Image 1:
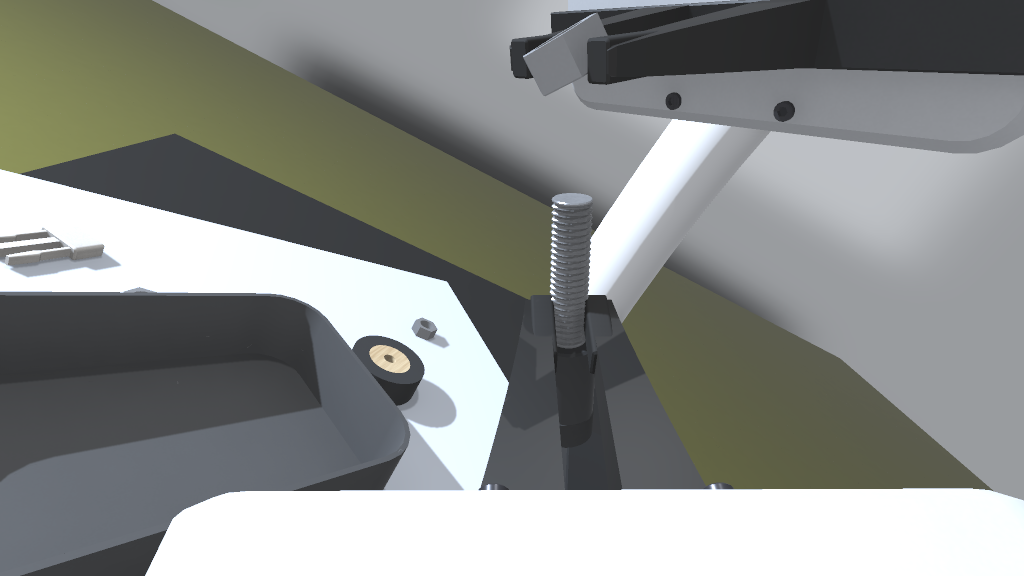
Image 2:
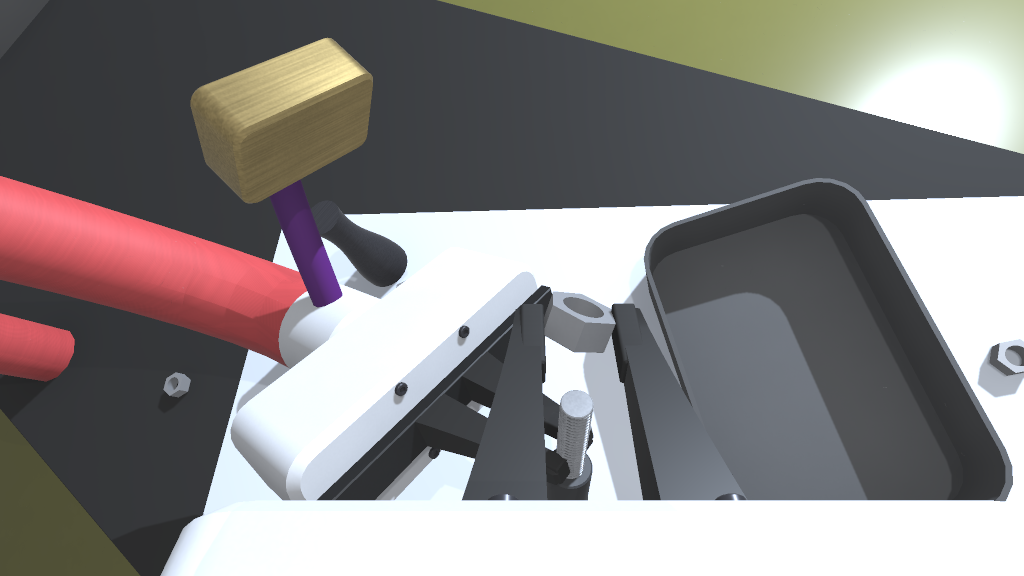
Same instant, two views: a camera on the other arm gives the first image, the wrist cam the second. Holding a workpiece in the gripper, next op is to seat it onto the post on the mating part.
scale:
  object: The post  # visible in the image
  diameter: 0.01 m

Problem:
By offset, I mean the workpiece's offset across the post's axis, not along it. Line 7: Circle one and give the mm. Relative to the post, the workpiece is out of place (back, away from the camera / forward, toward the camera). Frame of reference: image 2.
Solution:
Back, away from the camera, 2.3 mm
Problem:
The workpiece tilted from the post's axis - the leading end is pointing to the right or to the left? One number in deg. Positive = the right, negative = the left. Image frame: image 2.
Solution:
-14
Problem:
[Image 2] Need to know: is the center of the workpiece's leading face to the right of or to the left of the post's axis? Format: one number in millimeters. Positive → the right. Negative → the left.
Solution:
-3.1
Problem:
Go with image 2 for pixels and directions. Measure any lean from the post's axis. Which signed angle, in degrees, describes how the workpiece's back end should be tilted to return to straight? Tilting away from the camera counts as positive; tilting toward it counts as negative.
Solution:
-26°
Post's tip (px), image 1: (572, 198)
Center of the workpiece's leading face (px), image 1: (576, 75)
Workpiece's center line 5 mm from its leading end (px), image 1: (565, 52)
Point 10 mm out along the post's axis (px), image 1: (574, 154)
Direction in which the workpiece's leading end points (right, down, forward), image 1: [0.49, 0.79, 0.36]
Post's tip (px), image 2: (576, 403)
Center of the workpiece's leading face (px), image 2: (572, 336)
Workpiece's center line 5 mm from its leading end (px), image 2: (578, 319)
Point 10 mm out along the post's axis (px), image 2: (579, 383)
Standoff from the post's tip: 27.1 mm
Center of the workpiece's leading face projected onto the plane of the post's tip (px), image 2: (567, 395)
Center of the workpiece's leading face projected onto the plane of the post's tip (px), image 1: (572, 202)
